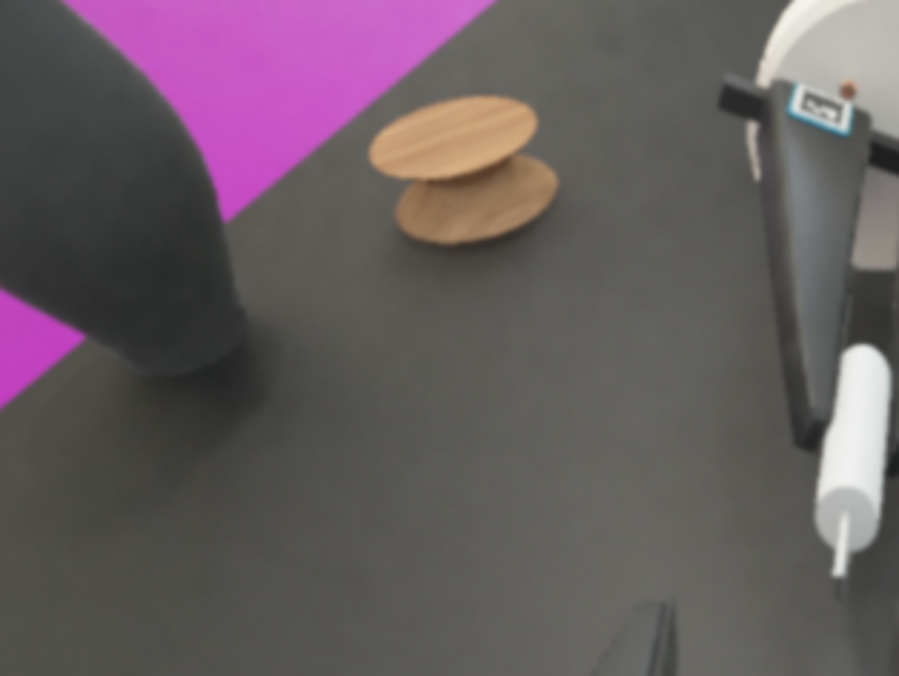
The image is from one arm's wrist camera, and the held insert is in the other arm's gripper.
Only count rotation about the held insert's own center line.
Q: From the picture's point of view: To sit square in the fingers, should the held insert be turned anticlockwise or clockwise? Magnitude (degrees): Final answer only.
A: Clockwise, 21°
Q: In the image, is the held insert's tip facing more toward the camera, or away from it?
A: Toward
